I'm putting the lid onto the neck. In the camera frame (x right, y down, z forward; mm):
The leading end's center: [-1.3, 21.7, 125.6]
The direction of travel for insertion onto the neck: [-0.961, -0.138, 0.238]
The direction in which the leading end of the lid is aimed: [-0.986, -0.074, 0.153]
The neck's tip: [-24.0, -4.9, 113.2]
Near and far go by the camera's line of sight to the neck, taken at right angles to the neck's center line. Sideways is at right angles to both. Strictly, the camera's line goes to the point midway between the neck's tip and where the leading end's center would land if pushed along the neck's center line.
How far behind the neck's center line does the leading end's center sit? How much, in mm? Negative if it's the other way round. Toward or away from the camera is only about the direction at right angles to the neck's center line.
+20.3
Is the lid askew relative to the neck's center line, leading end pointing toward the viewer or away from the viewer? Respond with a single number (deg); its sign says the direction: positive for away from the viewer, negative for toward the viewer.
-5
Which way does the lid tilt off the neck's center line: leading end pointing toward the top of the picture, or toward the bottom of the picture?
down
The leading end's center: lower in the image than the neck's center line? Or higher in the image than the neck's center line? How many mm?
lower, 21.5 mm
